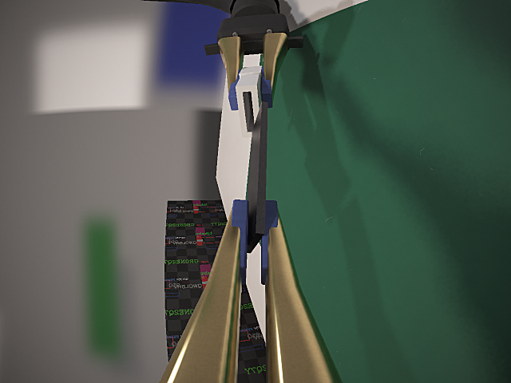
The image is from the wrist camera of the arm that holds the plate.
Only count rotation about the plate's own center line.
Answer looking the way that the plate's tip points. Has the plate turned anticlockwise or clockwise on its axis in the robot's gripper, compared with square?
Clockwise
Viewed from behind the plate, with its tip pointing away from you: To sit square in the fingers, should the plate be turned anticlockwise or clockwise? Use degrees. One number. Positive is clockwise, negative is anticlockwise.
-12
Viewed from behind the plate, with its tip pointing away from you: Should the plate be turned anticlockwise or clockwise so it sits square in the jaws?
Anticlockwise
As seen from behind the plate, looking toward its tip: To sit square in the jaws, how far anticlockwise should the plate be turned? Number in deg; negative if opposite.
12
